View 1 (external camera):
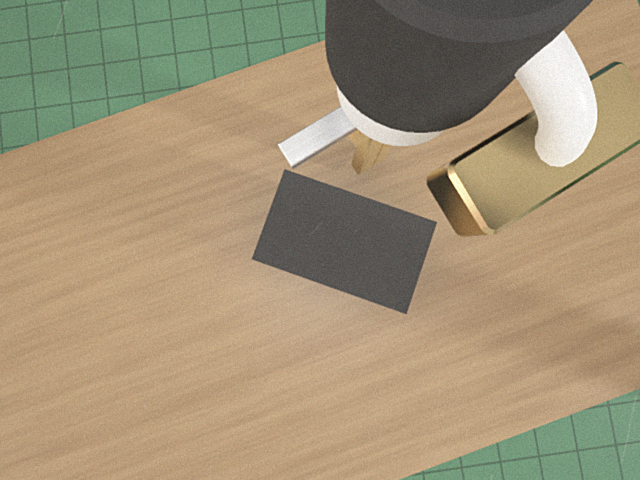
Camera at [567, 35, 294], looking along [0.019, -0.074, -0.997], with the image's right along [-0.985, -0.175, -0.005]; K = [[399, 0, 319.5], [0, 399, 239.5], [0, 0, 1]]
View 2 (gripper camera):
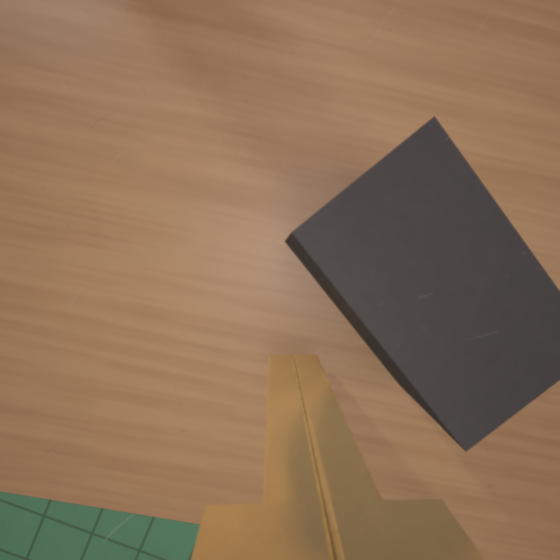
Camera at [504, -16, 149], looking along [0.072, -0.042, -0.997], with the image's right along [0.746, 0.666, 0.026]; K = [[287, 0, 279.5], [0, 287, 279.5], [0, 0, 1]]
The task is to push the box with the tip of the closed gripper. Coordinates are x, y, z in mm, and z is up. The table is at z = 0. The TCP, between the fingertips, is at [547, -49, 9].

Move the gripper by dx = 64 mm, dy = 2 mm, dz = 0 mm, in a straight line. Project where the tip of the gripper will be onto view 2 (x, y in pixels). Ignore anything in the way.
[386, 440]

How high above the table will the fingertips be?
9 mm

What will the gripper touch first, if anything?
Nothing
